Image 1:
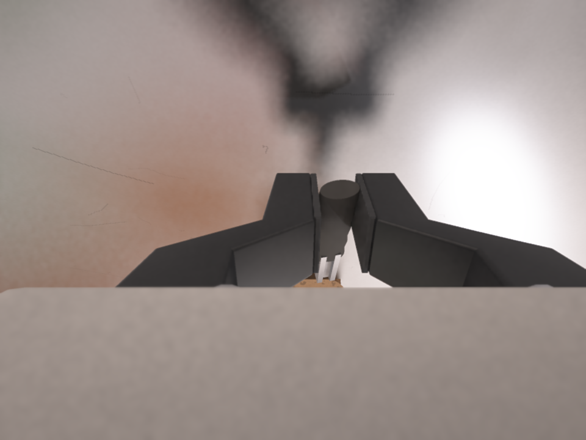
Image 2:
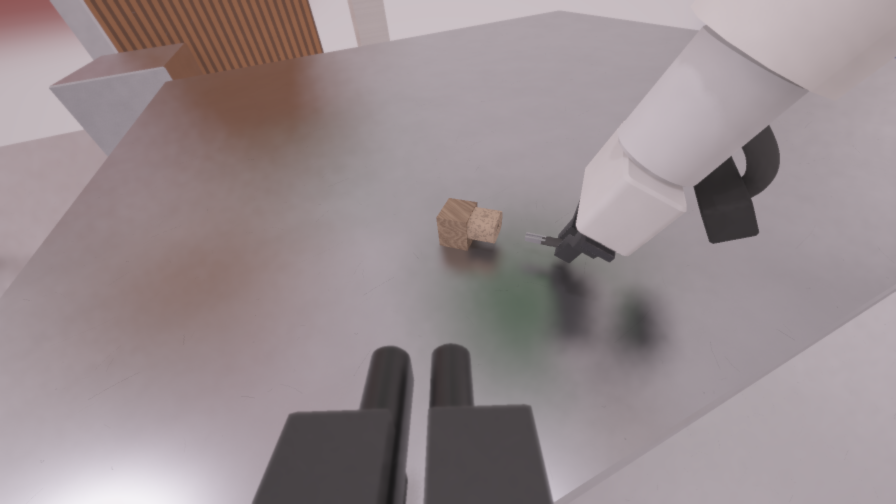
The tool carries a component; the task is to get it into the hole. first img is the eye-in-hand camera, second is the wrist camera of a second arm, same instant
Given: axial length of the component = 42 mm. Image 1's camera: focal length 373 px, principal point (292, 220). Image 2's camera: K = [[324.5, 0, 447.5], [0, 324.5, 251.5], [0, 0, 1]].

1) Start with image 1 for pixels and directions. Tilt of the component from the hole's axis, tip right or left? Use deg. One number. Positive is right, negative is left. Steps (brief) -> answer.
Tip at (323, 273)
30 mm back along its center line: (334, 219)
If it were straight, that would be at (332, 222)
The difference has a component of 1.3 px right
At about 4.23 px/mm, that's 1.3 / 4.23 = 0.3 mm
Its rear end leans asin(0.3 / 30) = 1° that way, so its tip points left
So: -1

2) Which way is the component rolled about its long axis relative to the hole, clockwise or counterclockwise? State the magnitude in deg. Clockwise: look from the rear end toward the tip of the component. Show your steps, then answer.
Across its tip, its midline runs from (315, 275) to (332, 272)
Matched to the hole, that would run from (314, 273) to (332, 273)
So it's rolled about 11° counterclockwise
So: Counterclockwise, 11 degrees

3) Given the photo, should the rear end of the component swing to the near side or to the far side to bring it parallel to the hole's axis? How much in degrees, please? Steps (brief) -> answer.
If it were straight, the component would be seen about 24° from end-on
It's seen about 26° from end-on
Its rear end leans 26 - 24 = 2° to the far side, so its tip points to the near side
So: Near side, 2 degrees

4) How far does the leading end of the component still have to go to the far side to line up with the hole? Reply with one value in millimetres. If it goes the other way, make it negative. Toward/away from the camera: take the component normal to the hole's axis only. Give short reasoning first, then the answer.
Image 1: tip at (323, 273), hole at (306, 309)
Image 2: tip at (525, 236), hole at (498, 225)
Let g be the gap along the axis, d the offset away from image 1's camera, and s the offset to the right in image 1
s ≈ 4.1 mm
In image 1 it looks 11.2 mm out along the axis: 0.32 g + 0.95 d - 0.04 s = 11.2
In image 2 it looks 24.1 mm out along the axis: 0.98 g + 0.09 d - 0.16 s = 24.1
Solving: g = 24.9 mm, d = 3.6 mm
So: -3.6

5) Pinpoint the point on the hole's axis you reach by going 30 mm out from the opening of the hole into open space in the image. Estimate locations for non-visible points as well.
(309, 275)

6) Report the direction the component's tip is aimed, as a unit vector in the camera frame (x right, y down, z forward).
[-0.01, 0.55, 0.84]

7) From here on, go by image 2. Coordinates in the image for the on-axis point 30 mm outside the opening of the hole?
(533, 231)

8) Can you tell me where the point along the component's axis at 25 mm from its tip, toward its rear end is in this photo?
(555, 242)

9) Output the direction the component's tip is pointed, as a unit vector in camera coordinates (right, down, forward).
[-0.93, -0.22, 0.31]

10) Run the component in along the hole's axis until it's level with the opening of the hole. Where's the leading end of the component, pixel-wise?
(497, 231)

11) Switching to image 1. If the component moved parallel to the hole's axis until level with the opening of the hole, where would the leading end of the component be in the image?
(318, 302)

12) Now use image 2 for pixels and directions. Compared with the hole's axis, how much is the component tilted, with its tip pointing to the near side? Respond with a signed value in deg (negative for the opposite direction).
0
